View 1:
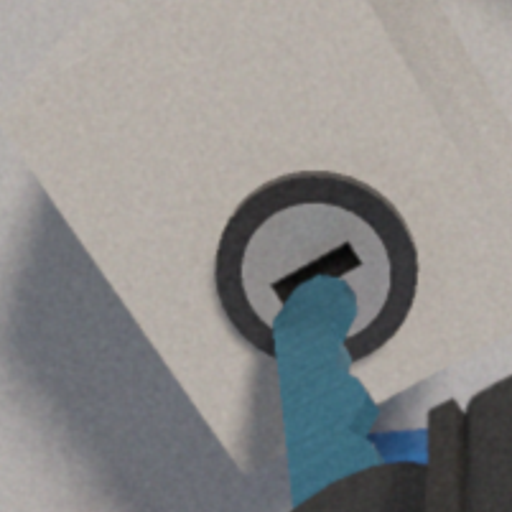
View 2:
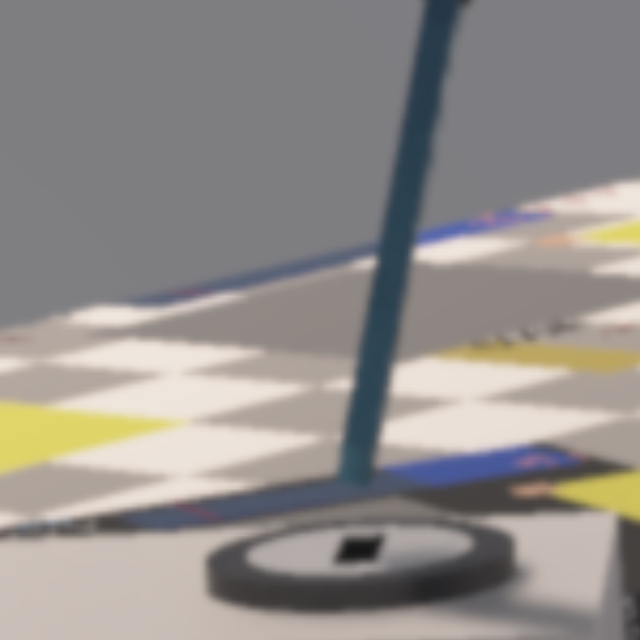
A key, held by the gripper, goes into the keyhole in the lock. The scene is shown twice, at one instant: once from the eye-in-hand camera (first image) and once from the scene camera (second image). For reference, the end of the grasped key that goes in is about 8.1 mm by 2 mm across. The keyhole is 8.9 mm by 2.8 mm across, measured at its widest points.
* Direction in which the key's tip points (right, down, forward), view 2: [-0.15, 0.96, 0.25]
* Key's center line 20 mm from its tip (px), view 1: [332, 416]
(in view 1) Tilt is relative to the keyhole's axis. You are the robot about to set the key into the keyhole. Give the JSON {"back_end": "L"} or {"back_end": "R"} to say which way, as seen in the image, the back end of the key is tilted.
{"back_end": "R"}
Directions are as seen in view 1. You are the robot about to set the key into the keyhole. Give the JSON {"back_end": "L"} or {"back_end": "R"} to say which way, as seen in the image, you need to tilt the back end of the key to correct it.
{"back_end": "L"}
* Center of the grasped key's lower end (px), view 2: [353, 481]
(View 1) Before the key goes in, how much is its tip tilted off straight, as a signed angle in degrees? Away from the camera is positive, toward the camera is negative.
-10°
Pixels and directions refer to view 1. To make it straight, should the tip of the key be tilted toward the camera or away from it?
The tip should be tilted 10° away from the camera.
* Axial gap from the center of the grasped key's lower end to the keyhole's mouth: 4.4 mm
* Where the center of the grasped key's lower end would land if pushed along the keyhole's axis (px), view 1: [316, 273]
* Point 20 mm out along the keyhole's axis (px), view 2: [339, 234]
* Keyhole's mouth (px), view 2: [359, 550]
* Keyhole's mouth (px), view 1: [316, 274]
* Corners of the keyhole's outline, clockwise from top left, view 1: [269, 284], [348, 240], [363, 264], [284, 308]
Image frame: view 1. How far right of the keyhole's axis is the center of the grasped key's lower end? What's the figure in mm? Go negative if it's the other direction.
0.0
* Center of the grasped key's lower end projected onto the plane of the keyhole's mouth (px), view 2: [358, 550]
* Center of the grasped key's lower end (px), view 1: [313, 289]
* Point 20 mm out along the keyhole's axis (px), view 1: [300, 355]
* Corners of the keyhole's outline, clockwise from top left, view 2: [343, 536], [387, 534], [376, 564], [330, 566]
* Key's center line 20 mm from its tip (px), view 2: [413, 168]
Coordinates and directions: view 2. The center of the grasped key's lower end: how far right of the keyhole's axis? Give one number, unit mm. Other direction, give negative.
-0.1
